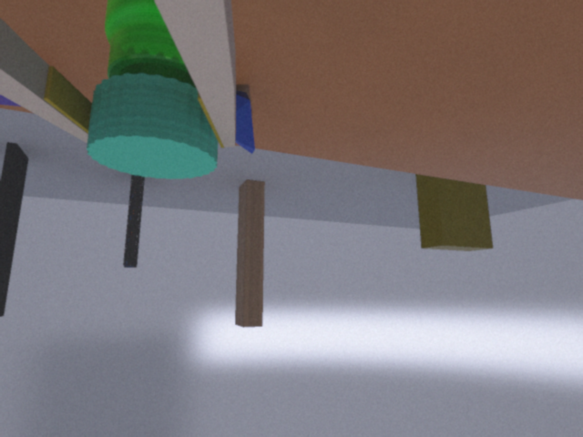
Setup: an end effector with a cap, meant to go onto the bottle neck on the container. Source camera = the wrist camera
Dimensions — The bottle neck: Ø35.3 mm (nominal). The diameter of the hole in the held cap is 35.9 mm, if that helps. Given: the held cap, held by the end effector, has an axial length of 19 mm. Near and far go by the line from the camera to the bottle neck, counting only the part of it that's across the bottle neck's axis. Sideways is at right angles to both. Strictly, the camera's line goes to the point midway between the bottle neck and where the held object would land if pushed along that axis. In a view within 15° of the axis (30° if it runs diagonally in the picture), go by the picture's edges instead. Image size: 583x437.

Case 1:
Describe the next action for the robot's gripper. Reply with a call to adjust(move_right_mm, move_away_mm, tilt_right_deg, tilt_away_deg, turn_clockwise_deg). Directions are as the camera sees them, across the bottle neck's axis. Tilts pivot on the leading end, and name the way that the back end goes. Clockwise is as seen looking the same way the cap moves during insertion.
adjust(0.4, 1.3, 0, 0, 0)
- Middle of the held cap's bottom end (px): (159, 107)
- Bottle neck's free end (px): (162, 87)
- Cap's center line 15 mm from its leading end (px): (156, 148)
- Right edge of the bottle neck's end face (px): (211, 96)
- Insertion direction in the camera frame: [0.00, -0.98, 0.21]
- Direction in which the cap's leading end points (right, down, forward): [0.00, -0.98, 0.21]
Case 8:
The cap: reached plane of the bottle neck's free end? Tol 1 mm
No
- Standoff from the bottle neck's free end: 8 mm
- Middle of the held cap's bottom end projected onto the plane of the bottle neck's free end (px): (161, 85)
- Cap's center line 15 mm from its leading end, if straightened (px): (156, 148)
